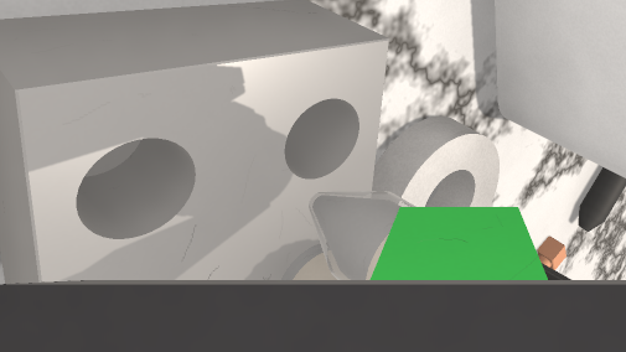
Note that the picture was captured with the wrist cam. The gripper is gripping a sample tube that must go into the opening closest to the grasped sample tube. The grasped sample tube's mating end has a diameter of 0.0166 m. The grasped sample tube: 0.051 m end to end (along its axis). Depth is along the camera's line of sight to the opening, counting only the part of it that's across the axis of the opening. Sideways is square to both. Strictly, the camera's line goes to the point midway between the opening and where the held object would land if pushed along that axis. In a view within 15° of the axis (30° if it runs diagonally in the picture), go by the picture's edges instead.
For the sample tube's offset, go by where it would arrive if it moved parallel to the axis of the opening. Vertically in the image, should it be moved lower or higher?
Higher

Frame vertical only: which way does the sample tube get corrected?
Toward the top

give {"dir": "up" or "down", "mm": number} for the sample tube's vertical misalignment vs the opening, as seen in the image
{"dir": "down", "mm": 10.0}

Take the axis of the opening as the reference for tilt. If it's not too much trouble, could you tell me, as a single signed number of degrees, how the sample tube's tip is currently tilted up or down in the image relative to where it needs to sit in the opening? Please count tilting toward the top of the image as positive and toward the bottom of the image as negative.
-3.5°

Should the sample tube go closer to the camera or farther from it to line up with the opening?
Farther

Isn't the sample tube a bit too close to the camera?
Yes

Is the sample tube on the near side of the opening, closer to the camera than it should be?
Yes

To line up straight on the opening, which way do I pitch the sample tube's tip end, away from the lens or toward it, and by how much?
Toward the lens, 4.1°

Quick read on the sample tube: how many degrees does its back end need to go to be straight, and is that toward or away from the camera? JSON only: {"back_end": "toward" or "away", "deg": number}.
{"back_end": "away", "deg": 4.1}

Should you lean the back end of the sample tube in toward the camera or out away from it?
away
